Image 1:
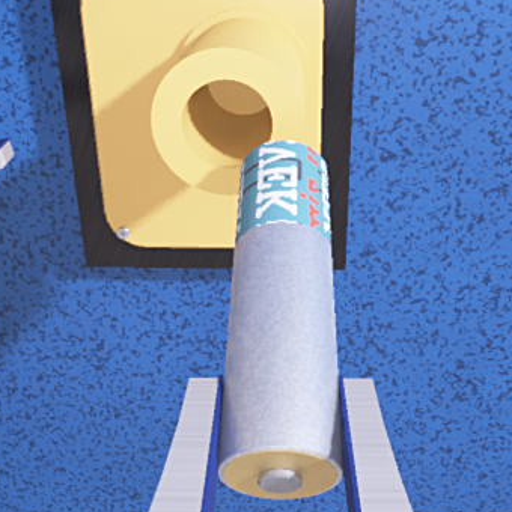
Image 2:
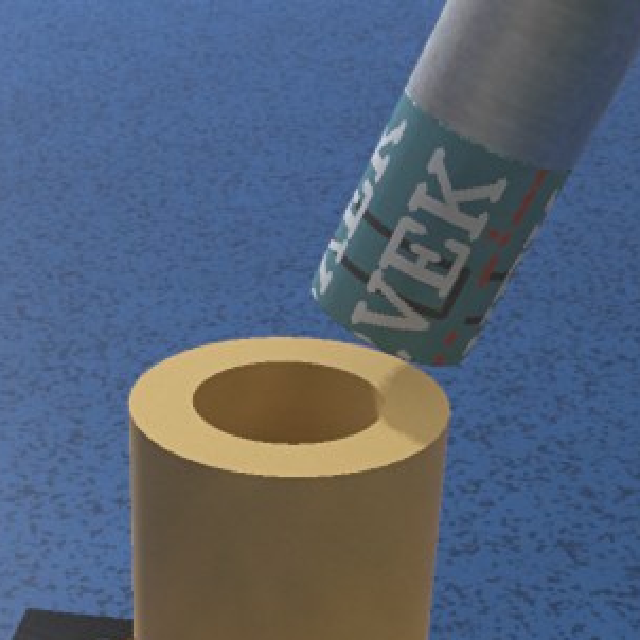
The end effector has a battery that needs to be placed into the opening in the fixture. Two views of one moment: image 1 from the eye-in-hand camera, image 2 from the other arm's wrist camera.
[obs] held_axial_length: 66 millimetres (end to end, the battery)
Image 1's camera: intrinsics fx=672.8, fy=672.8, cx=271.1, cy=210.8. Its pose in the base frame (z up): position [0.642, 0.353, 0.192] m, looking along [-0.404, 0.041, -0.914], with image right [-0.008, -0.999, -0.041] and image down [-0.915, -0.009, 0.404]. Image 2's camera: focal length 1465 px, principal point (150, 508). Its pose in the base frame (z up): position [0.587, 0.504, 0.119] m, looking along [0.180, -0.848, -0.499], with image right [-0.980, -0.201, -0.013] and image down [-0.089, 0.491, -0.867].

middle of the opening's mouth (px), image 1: (227, 124)
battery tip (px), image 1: (283, 172)
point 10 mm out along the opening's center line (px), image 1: (222, 139)
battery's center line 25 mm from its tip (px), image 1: (282, 263)
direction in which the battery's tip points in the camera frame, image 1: [0.02, -0.72, 0.70]
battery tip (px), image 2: (388, 320)
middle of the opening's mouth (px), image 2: (287, 400)
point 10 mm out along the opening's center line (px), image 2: (291, 309)
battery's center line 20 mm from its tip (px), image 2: (476, 151)
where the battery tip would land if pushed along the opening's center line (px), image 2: (385, 358)
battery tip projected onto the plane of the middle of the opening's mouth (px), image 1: (284, 165)

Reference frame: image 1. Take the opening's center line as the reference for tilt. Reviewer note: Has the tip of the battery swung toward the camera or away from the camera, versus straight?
The tip has swung 21° toward the camera.

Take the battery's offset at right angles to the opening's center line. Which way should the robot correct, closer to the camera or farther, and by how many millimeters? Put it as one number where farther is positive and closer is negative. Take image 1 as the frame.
-6.4 mm

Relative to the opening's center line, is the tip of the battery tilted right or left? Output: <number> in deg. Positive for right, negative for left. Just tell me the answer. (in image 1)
-5

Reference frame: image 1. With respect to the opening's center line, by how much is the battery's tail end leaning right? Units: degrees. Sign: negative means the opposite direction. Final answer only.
+5

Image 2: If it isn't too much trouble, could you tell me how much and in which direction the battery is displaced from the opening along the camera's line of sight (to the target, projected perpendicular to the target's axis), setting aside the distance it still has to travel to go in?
11.5 mm away from the camera

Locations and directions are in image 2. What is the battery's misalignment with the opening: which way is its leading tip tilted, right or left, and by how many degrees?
Left, 22 degrees

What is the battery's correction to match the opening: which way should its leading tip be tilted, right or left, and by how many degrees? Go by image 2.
Right, 22 degrees
